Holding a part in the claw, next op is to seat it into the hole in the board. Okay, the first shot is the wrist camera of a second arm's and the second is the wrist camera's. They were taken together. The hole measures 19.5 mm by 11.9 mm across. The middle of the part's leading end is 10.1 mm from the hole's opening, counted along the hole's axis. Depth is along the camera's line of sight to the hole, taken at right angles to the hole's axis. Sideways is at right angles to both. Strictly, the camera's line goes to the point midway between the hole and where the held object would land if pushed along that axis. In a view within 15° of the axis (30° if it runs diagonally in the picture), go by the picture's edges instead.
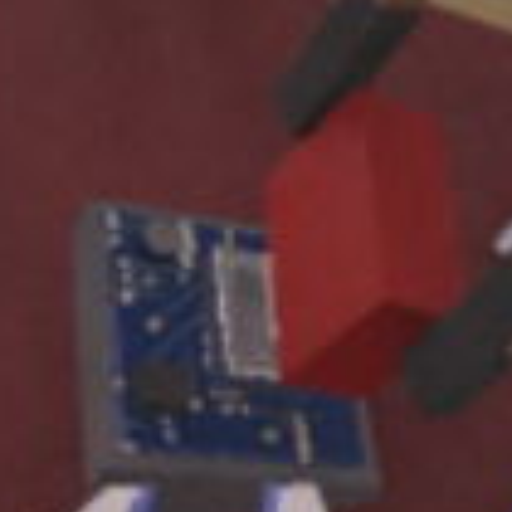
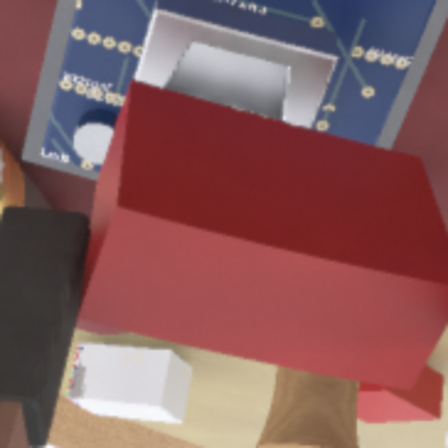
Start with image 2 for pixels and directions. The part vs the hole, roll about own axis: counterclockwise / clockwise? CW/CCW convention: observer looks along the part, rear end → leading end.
clockwise

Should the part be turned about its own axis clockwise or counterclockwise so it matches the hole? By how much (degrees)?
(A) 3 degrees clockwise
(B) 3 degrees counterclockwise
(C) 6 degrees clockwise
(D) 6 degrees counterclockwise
B

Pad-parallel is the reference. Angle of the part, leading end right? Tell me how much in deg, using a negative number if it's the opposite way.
-5

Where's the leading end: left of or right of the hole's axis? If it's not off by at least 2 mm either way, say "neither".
right

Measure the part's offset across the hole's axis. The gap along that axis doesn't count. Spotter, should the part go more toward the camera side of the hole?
Yes

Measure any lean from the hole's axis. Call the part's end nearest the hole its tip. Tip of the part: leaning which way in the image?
Left

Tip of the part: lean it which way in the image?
Right

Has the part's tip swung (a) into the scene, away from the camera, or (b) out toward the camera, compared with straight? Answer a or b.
a

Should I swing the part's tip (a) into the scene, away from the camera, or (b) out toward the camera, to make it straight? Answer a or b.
b
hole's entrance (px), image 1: (269, 312)
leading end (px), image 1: (291, 305)
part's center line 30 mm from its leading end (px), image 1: (394, 217)
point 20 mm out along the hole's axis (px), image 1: (320, 252)
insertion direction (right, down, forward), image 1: [-0.48, 0.40, 0.78]
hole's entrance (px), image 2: (229, 89)
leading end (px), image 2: (257, 145)
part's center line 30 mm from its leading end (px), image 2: (270, 281)
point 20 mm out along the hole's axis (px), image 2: (222, 173)
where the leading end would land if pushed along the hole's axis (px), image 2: (258, 104)
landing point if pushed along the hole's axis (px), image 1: (266, 334)

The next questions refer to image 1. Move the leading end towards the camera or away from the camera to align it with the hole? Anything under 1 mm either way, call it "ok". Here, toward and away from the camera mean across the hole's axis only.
away

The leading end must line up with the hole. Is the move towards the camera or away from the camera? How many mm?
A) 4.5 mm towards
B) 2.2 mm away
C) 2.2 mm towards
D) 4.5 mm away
D

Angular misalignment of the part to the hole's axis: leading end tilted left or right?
left

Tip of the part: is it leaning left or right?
Left.
